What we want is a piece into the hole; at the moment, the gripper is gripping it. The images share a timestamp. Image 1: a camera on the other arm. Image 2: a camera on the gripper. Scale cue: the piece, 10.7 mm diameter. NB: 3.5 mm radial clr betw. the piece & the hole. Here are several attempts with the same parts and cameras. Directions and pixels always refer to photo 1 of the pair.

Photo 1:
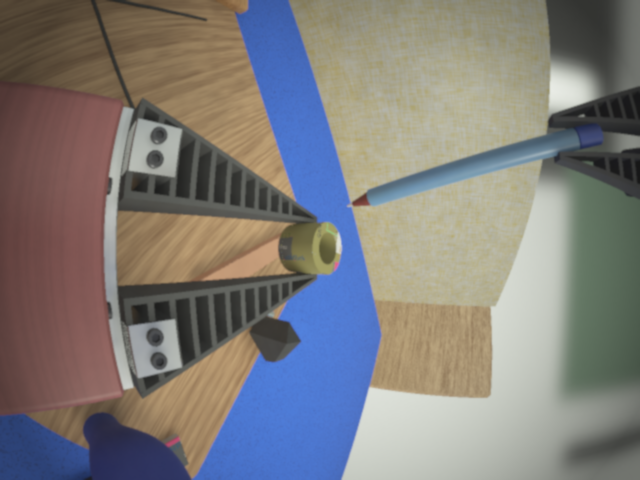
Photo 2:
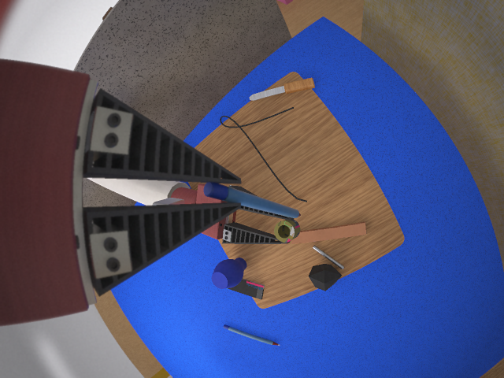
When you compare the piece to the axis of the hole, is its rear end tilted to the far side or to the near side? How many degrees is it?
Near side, 6°
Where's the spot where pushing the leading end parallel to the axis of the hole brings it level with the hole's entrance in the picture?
x=345, y=206
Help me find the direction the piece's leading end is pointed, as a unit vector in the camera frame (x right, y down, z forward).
[-0.74, 0.18, 0.64]

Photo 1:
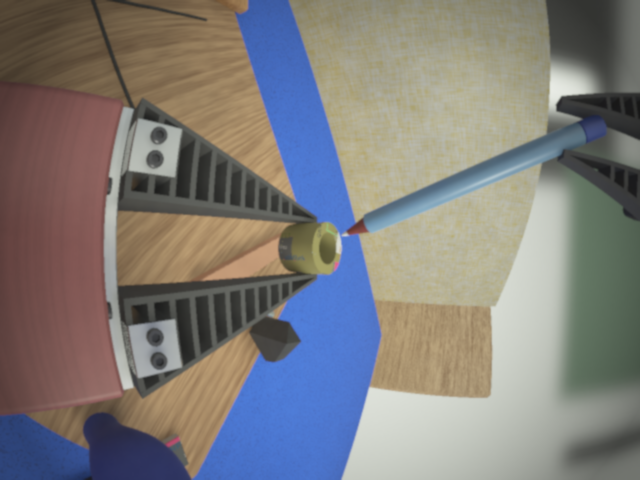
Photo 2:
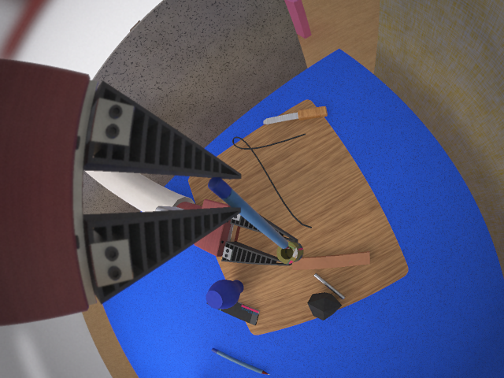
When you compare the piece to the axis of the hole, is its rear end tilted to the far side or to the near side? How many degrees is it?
Near side, 2°
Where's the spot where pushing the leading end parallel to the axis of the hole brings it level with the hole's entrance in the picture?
x=331, y=235
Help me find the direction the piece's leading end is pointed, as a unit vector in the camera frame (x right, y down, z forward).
[-0.76, 0.32, 0.56]

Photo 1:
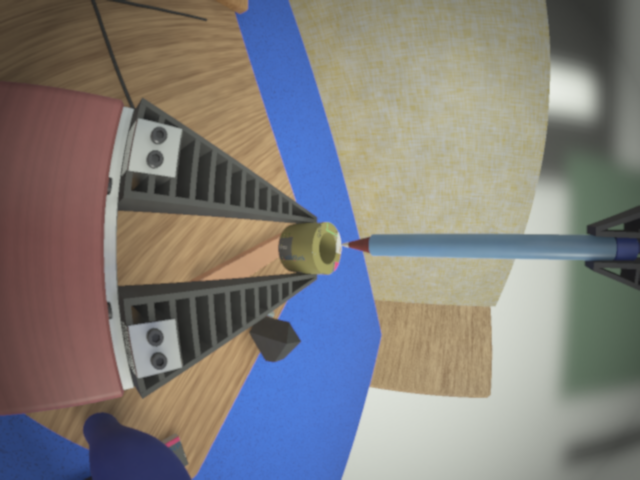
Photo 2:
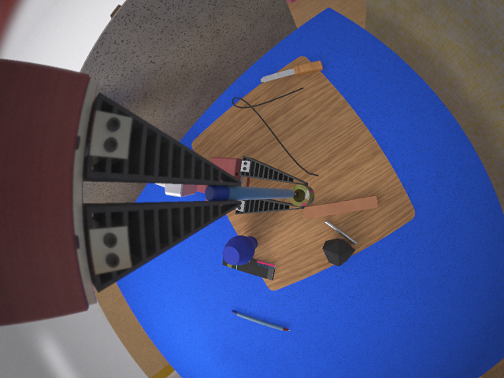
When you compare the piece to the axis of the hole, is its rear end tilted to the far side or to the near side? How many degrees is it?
0°
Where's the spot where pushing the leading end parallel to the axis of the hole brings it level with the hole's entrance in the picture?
x=326, y=244
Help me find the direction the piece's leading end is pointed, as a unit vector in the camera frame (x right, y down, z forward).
[-0.83, -0.01, 0.55]

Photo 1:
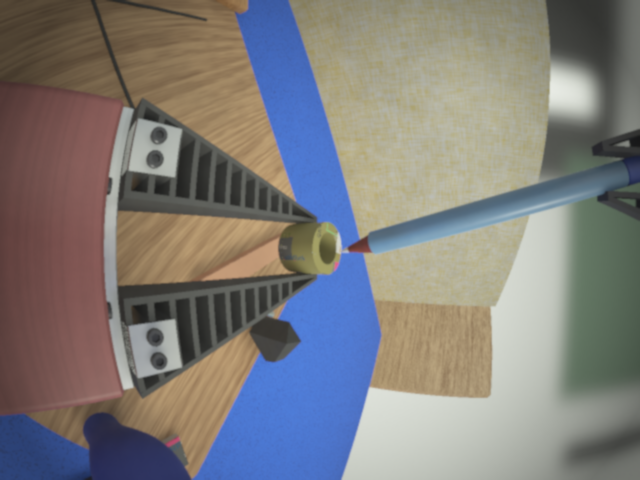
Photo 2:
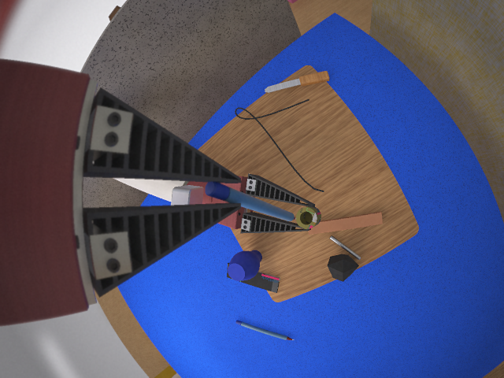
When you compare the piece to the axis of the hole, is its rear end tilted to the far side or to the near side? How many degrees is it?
Near side, 3°
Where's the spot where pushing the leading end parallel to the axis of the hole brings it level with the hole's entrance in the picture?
x=318, y=251
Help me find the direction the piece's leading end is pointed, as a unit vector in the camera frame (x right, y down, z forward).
[-0.78, 0.22, 0.58]
